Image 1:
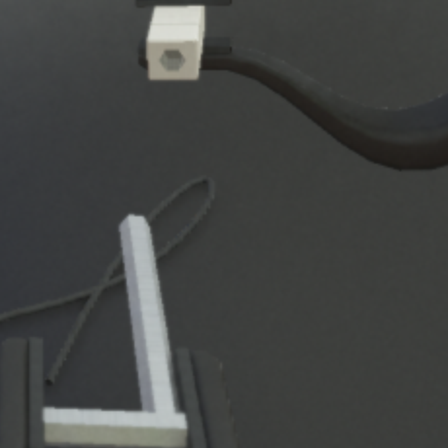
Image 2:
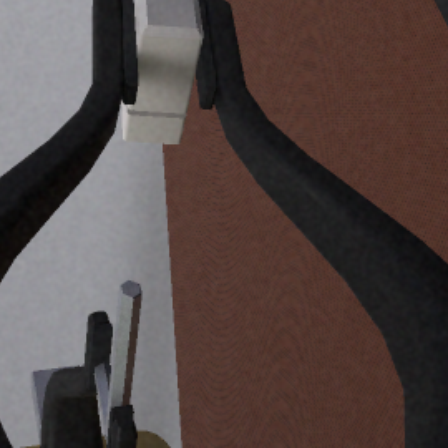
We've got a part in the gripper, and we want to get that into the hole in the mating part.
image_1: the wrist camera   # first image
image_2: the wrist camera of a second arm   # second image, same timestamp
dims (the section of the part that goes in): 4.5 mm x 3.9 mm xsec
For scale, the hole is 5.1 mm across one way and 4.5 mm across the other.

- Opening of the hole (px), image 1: [172, 60]
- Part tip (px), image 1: [134, 225]
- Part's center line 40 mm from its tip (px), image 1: [162, 421]
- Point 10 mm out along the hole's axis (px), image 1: [167, 84]
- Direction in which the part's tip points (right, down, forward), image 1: [0.02, -0.53, 0.85]
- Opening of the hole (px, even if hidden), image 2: [149, 119]
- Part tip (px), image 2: [130, 288]
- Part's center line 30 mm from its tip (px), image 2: [119, 396]
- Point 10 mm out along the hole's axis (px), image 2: [142, 159]
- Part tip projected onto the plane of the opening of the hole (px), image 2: [165, 111]
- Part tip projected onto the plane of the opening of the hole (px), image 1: [163, 72]
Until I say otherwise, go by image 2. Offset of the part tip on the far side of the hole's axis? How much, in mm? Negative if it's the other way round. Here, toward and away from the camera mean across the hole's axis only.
2.3
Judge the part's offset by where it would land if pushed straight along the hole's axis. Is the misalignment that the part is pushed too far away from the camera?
Yes
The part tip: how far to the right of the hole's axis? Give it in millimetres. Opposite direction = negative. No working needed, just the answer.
2.2
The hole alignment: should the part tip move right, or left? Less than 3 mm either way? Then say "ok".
ok
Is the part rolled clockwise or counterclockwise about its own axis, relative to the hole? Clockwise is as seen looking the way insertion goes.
Clockwise
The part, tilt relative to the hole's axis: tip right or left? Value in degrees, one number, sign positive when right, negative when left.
-4
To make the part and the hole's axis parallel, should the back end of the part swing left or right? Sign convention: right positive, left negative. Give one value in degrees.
-4
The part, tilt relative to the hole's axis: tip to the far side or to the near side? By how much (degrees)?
Far side, 11°
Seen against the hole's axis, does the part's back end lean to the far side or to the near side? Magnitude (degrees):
Near side, 11°
